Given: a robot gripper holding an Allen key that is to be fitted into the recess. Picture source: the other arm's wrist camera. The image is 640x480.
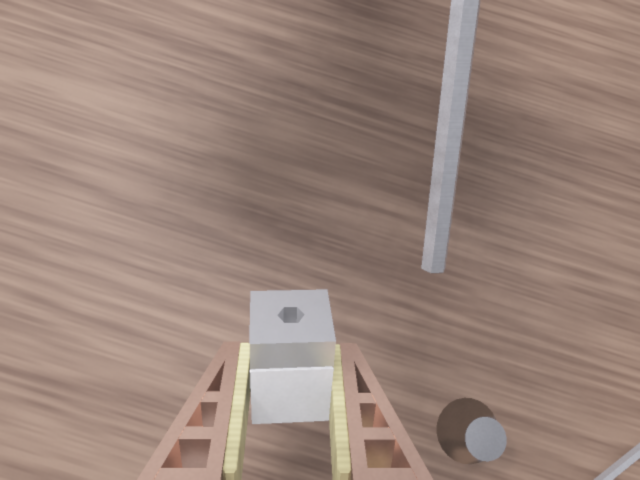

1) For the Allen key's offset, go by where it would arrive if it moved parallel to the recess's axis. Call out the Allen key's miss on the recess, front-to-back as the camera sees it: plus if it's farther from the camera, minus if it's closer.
+5.3 mm
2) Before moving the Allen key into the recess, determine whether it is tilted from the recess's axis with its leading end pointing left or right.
right
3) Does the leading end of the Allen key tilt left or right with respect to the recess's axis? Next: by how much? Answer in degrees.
3° right
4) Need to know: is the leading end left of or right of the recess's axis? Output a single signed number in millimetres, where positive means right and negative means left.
26.5
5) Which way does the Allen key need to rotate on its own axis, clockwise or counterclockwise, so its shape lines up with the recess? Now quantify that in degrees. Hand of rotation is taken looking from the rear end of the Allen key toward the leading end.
2° clockwise
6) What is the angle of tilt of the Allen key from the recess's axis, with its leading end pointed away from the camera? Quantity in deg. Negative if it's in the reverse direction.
-10
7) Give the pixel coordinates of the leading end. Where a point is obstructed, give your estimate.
(433, 269)
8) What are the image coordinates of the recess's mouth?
(291, 314)
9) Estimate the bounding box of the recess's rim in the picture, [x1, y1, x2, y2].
[278, 306, 303, 323]
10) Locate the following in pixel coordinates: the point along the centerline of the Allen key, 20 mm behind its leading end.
(445, 167)
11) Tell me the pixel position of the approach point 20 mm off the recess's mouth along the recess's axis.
(293, 230)
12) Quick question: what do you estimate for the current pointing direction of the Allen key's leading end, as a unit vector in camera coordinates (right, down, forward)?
[-0.03, 0.92, 0.39]
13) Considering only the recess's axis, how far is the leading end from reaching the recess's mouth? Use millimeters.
11.6 mm
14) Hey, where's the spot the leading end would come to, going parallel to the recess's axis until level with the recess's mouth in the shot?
(423, 314)
